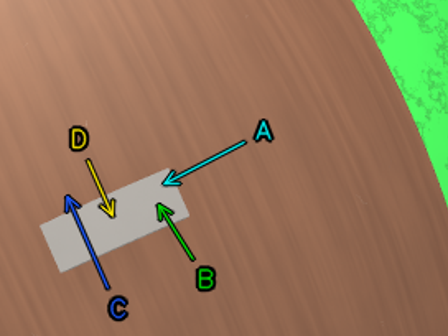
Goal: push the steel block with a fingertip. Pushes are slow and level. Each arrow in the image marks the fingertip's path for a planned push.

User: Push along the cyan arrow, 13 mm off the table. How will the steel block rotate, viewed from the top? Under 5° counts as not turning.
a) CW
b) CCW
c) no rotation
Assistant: c
